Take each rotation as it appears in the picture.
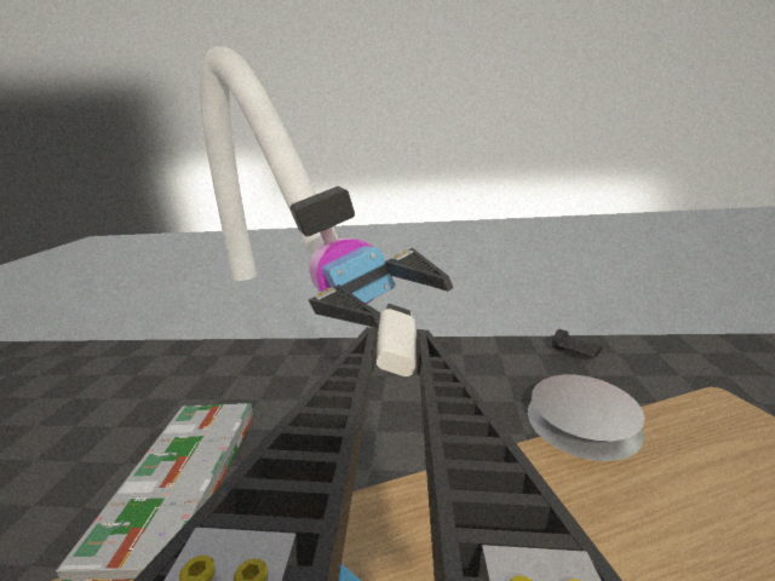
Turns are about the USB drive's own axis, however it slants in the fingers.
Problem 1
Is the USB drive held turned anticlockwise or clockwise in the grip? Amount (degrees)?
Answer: clockwise, 18°
